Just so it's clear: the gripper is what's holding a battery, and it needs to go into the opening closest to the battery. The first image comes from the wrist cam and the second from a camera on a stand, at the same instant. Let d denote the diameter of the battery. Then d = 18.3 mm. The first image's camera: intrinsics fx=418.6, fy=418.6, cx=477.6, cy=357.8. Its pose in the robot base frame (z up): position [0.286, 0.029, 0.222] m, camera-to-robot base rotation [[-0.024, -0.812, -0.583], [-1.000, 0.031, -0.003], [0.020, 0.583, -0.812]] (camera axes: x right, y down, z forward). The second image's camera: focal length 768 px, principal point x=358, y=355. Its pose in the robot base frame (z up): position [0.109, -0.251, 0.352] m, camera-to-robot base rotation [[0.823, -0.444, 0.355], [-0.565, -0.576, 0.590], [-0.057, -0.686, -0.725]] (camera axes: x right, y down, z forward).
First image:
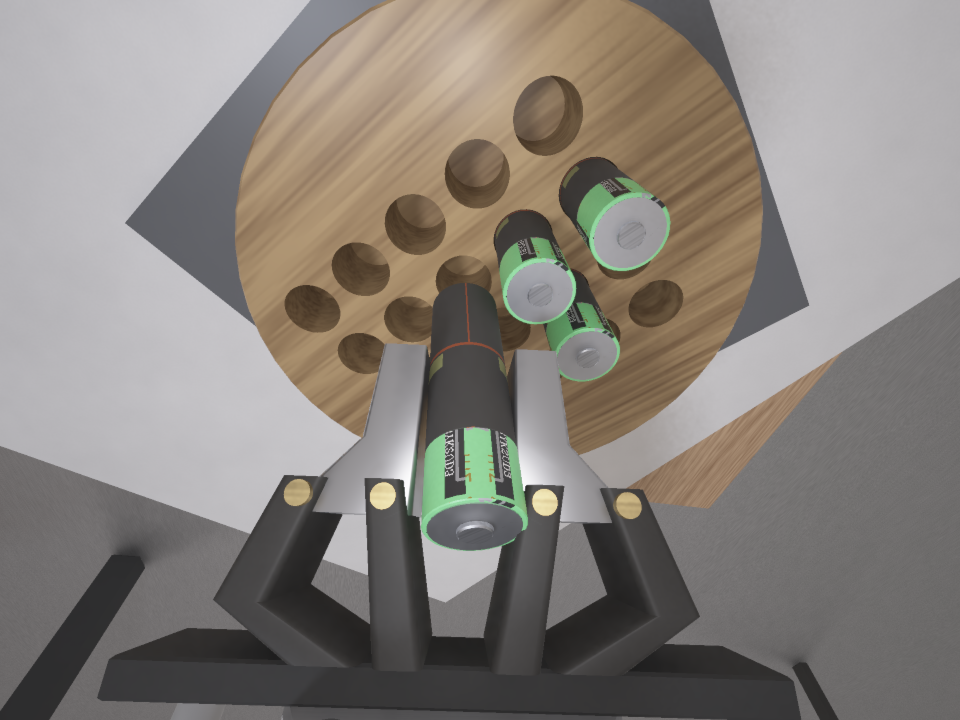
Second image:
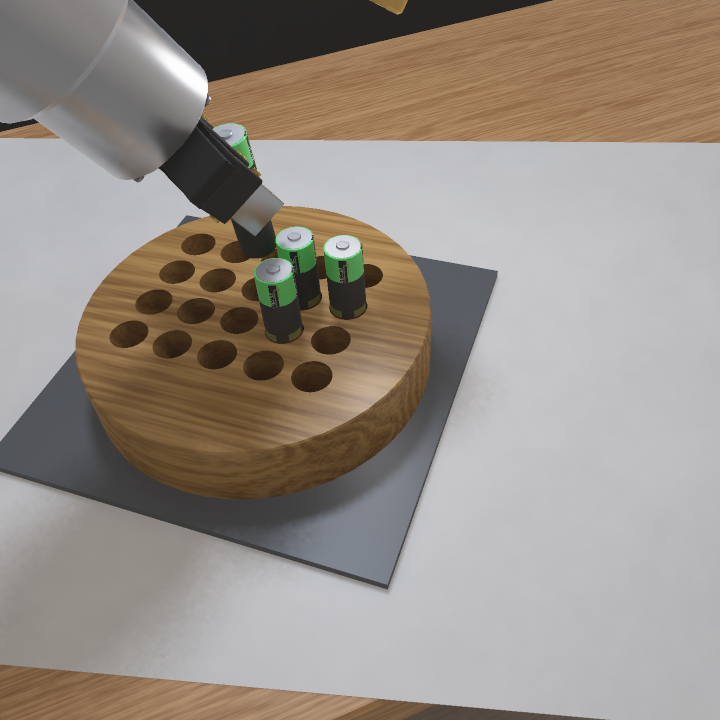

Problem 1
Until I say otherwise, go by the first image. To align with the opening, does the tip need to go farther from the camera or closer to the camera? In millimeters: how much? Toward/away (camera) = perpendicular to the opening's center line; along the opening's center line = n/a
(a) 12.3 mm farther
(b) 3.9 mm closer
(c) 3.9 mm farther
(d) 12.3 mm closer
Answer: c
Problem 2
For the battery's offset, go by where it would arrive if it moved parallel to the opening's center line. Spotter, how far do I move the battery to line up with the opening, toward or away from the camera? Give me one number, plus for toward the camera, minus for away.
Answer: -3.9 mm
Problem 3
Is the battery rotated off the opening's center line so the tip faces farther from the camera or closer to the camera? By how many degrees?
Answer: closer, 6°
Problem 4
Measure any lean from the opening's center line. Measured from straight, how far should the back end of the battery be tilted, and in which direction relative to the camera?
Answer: 6°, toward the camera
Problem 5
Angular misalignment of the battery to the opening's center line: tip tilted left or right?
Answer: left
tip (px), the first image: x=464, y=309
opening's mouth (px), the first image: x=463, y=282
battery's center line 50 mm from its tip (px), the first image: x=471, y=455
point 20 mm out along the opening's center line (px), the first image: x=463, y=310
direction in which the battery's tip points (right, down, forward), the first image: [-0.05, -0.66, 0.75]
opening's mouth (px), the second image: x=259, y=288
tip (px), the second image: x=259, y=246
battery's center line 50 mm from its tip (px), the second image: x=234, y=163
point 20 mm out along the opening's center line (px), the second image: x=253, y=258
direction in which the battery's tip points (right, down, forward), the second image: [0.12, 0.62, 0.77]
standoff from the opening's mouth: 26.4 mm
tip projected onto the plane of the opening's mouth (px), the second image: x=266, y=286
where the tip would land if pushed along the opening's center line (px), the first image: x=465, y=271
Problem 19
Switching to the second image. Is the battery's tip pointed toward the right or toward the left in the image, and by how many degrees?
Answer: Toward the right, 5°
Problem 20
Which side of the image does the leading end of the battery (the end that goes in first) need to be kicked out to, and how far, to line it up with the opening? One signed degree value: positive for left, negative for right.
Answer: 5°
